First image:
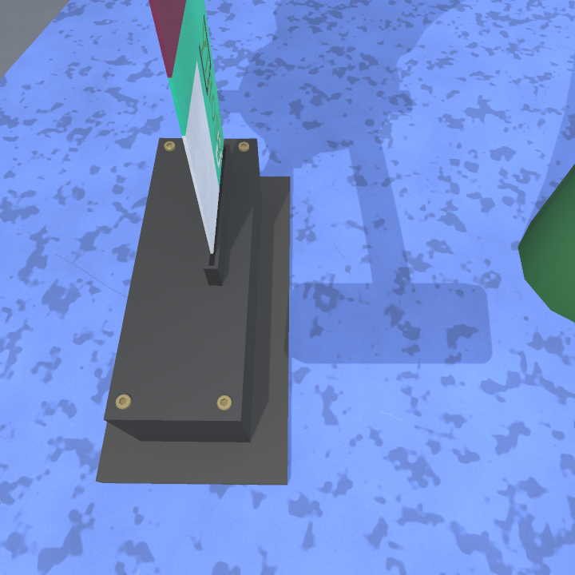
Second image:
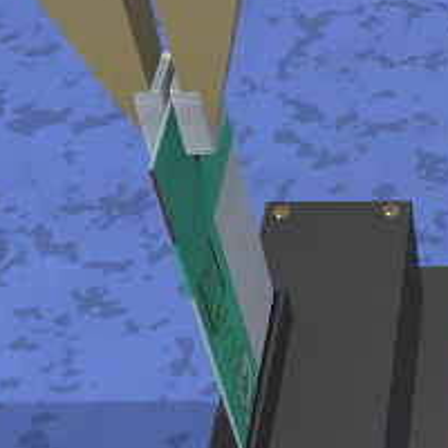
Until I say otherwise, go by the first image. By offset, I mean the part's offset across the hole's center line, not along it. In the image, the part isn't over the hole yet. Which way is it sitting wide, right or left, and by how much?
Right, 0.8 mm
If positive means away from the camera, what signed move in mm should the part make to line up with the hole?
-2.7 mm
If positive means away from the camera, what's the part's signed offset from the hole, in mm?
+2.7 mm
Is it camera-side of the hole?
No.
